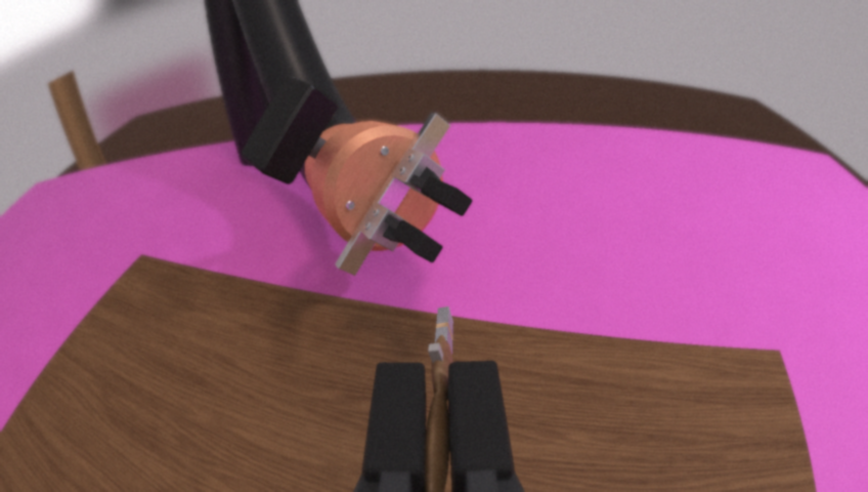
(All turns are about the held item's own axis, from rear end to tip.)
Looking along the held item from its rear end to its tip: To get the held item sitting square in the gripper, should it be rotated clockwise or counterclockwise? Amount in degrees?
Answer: clockwise, 13°
